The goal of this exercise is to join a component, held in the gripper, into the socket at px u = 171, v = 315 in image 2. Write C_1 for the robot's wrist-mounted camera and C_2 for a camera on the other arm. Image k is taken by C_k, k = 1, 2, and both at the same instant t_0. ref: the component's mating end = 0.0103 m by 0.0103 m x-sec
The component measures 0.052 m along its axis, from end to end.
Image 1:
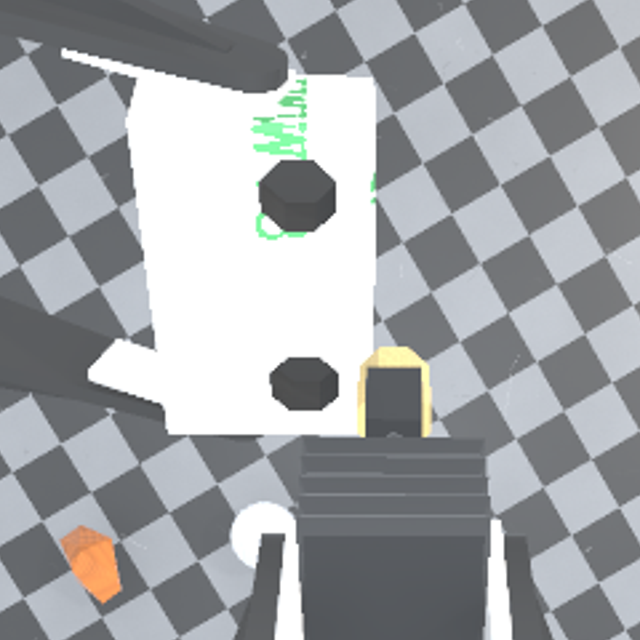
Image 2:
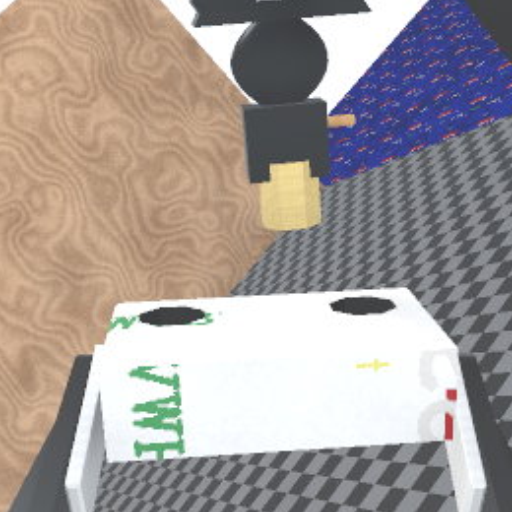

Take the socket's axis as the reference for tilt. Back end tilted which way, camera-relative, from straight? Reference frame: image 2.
Toward the camera.
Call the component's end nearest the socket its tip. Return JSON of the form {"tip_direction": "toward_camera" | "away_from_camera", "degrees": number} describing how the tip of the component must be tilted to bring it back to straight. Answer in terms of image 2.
{"tip_direction": "toward_camera", "degrees": 2.0}
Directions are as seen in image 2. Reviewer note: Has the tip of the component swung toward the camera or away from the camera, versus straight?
The tip has swung 2.0° away from the camera.
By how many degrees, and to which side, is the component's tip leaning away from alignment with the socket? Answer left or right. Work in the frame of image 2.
2.7 degrees, right
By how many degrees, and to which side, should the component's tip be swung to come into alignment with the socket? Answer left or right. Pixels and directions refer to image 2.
2.7 degrees, left
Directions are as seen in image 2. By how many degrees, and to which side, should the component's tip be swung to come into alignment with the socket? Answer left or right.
2.7 degrees, left
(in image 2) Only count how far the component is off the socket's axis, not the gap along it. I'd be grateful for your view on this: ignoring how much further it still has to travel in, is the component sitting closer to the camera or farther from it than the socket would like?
farther
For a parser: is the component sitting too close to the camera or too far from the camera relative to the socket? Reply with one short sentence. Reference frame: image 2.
It is too far from the camera.
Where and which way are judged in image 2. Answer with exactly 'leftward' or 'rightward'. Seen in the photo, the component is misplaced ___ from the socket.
rightward
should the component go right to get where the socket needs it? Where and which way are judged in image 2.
no
